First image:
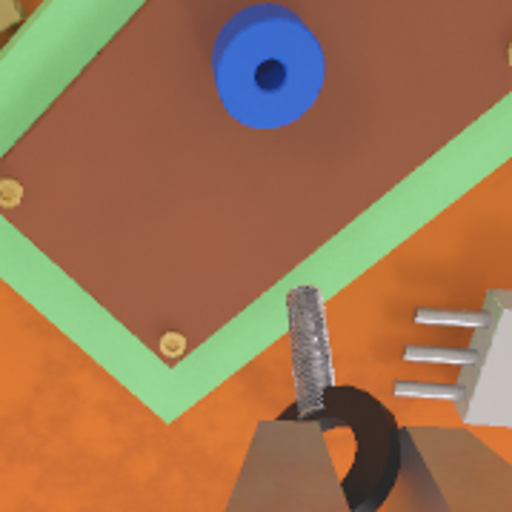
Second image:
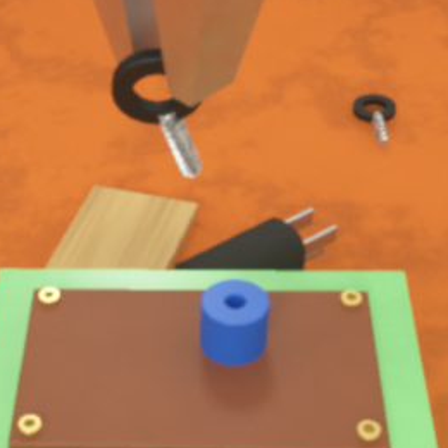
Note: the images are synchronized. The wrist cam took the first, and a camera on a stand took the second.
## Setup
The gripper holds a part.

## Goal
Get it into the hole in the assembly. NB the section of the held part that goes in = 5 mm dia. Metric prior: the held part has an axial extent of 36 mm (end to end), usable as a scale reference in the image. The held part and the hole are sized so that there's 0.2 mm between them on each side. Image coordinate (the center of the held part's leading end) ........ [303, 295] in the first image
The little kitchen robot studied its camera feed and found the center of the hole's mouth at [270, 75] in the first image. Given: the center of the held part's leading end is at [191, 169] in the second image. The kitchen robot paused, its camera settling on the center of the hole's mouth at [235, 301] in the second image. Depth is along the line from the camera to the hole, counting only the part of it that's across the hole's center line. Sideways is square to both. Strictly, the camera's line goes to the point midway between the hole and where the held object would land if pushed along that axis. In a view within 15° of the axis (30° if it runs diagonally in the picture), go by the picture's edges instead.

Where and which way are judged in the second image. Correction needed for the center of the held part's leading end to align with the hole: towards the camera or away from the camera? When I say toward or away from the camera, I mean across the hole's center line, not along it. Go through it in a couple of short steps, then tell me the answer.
The second image: tip at [191, 169], hole at [235, 301]
The first image: tip at [303, 295], hole at [270, 75]
Let g be the gap along the axis, d the offset away from the second image's camera, and s the offset to the right in the second image
s ≈ -11.8 mm
In the second image it looks 29.2 mm out along the axis: 0.74 g + 0.67 d + 0.02 s = 29.2
In the first image it looks 27.7 mm out along the axis: 0.25 g - 0.94 d - 0.21 s = 27.7
Solving: g = 51.6 mm, d = -13.1 mm
Answer: away
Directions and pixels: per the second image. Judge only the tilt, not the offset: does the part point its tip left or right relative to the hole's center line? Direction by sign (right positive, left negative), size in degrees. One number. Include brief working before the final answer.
Tip at [191, 169]
30 mm back along its center line: [153, 77]
If it were straight, that would be at [192, 47]
The difference has a component of 37.4 px left
At about 4.91 px/mm, that's 37.4 / 4.91 = 7.6 mm
Its back end leans asin(7.6 / 30) = 15° that way, so its tip points right
Answer: +15
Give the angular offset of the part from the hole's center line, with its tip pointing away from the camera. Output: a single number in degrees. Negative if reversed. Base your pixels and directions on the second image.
+16
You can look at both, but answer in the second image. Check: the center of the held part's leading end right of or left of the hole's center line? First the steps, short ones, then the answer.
Tip at [191, 169], hole at [235, 301]
Gap along the axis ≈ 51.7 mm
Pushed straight in, it lands at [189, 333]
Its miss has a component of 44.4 px left
Scale that way ≈ 3.77 px/mm
Offset = 44.4 / 3.77 = 11.8 mm
Answer: left
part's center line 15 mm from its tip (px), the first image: [314, 382]
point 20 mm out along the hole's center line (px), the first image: [284, 105]
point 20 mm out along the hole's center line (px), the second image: [238, 243]
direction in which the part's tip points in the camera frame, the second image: [0.31, 0.44, 0.84]
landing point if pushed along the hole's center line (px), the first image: [264, 174]
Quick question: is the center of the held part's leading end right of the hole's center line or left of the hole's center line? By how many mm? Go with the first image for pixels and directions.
7.2 mm left
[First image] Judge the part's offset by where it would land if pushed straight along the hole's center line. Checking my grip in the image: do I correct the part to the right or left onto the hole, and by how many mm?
Right, 7.2 mm
